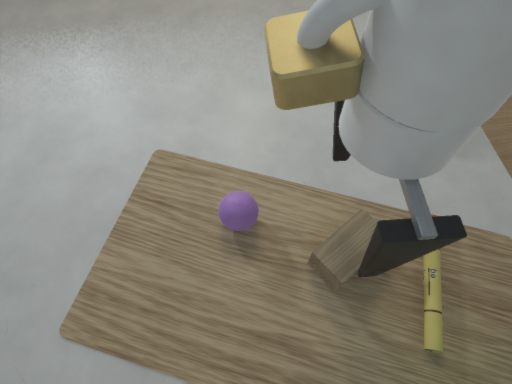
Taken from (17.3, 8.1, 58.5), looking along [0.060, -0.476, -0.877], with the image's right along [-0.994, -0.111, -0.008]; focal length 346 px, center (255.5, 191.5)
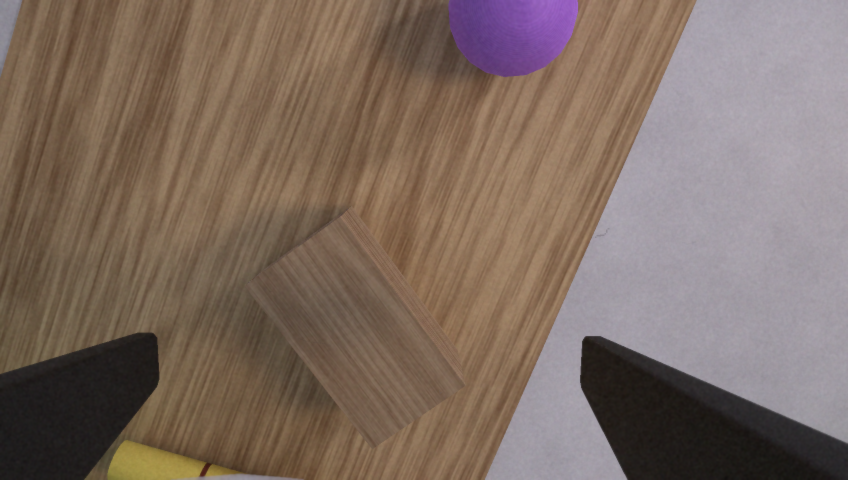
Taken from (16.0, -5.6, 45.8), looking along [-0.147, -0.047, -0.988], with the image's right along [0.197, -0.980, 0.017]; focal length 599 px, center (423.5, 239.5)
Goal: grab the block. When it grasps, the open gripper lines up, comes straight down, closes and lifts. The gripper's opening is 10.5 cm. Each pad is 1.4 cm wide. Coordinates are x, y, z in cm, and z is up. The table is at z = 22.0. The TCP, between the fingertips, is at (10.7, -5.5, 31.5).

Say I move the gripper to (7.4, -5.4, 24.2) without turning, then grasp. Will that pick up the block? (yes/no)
yes

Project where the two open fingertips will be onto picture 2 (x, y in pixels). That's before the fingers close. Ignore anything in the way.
(225, 371) and (503, 372)
